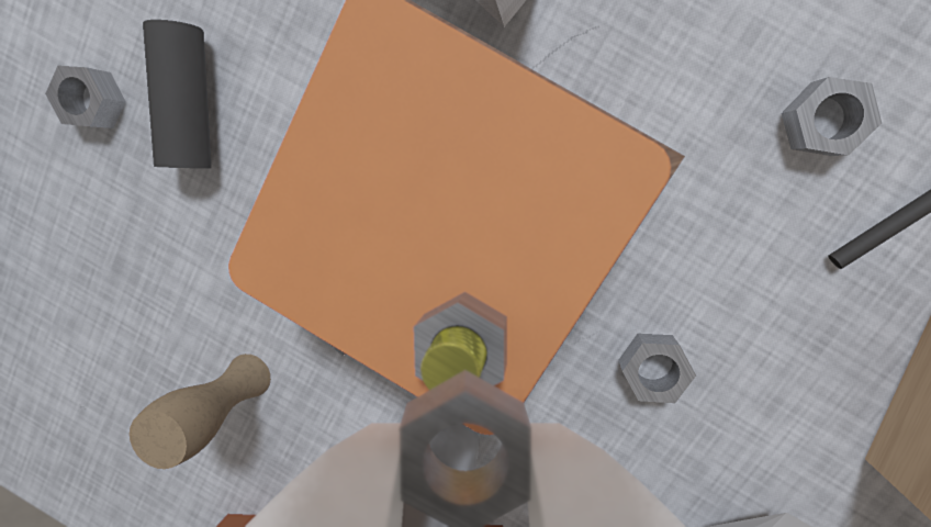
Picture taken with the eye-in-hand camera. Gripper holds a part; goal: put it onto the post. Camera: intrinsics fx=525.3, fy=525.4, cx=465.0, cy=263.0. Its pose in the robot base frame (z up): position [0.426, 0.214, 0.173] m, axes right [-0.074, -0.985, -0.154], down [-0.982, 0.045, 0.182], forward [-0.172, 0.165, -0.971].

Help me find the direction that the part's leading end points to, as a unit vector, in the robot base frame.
[-0.07, 0.16, -0.98]
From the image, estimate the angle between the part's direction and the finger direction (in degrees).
27°
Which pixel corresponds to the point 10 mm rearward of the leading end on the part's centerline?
(465, 463)
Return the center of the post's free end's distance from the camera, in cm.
10.3 cm
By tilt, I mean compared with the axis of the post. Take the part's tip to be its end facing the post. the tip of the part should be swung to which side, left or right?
right
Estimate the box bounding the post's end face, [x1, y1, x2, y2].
[420, 343, 478, 400]
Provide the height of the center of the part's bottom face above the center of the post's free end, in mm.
14.4 mm
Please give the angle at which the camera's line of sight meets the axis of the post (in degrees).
25°
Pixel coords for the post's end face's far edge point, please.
(439, 397)
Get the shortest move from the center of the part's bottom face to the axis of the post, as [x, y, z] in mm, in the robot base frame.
[5.2, 5.0, 0.0]
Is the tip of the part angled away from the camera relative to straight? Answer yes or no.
yes
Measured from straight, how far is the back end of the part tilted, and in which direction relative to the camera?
8°, toward the camera
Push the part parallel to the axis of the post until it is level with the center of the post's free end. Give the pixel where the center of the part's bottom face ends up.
(477, 397)
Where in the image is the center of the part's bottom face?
(465, 434)
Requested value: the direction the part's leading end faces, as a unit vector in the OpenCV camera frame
[0.00, -0.10, 1.00]
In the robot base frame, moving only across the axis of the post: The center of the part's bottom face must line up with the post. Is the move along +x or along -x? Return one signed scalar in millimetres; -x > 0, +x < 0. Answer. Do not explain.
-5.2
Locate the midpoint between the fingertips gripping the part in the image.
(465, 431)
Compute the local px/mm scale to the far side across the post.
4.8
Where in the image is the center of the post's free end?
(449, 372)
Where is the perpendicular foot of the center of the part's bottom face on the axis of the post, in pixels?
(433, 405)
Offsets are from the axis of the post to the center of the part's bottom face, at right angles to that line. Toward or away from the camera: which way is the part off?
Away from the camera
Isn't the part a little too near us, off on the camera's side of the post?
No
